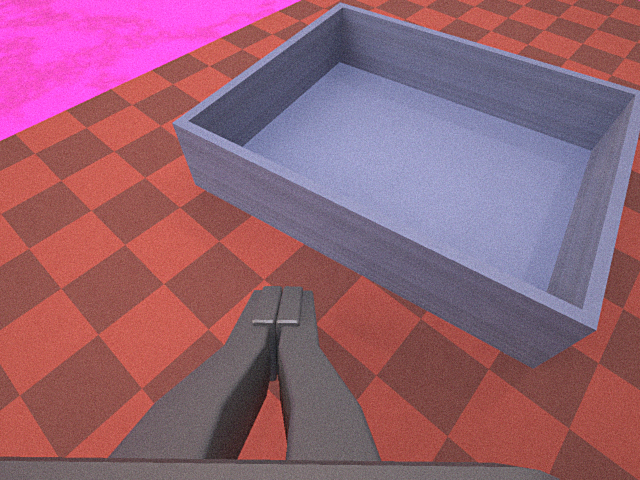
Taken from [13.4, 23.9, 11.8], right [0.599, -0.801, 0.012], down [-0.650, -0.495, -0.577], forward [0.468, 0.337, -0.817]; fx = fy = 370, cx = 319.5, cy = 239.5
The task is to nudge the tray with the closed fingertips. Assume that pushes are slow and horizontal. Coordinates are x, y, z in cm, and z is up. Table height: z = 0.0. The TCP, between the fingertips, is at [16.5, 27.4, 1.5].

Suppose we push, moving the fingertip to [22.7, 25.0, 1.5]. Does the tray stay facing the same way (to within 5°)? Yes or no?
No
